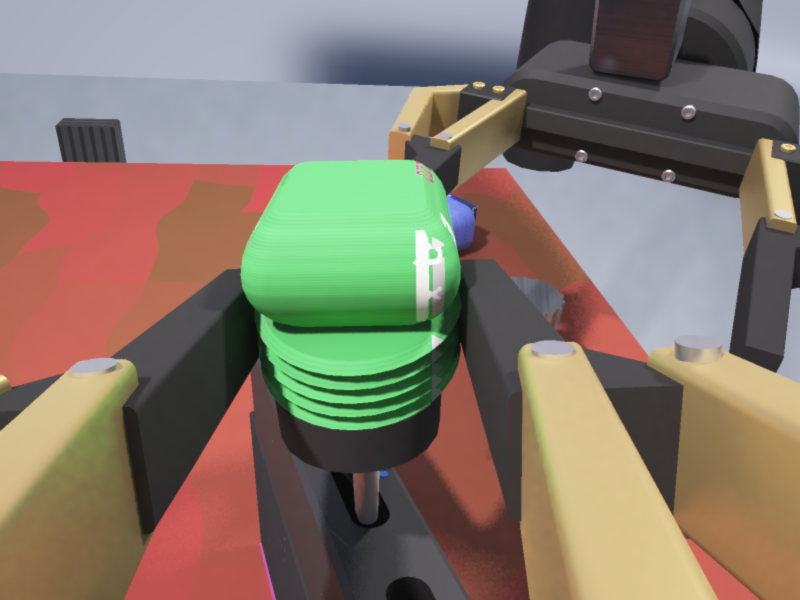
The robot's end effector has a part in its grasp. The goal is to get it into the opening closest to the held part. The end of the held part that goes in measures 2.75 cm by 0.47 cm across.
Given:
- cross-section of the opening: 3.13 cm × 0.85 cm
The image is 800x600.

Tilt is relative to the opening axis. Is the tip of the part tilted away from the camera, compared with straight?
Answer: Yes
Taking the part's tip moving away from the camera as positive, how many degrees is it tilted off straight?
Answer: 3°
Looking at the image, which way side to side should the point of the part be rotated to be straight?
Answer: Left
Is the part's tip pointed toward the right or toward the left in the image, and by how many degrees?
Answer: Toward the right, 2°
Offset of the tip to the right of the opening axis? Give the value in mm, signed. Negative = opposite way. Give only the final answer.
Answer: 3
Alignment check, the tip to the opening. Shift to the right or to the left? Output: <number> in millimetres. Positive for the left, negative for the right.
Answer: 3
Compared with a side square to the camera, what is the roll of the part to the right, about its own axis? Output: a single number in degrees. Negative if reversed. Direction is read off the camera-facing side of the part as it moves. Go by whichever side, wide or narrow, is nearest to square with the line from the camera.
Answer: -4
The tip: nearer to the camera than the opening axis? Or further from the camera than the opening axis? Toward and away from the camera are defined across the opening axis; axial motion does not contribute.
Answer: Nearer
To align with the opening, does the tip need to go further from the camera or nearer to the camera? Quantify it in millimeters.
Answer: Further, 4 mm
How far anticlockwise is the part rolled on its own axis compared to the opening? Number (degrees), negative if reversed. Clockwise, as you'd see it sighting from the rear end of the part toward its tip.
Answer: -20
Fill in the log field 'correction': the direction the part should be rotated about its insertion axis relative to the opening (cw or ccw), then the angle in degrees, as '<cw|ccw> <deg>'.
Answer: ccw 20
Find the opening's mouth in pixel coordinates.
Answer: (354, 481)
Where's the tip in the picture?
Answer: (369, 485)
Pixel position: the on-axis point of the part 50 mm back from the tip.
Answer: (359, 279)
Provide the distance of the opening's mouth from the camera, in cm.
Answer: 15.8 cm
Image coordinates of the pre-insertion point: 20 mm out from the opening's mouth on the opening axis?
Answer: (353, 407)
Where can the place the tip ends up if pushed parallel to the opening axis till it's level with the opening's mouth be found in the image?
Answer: (369, 493)
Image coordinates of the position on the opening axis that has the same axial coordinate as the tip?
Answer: (354, 473)
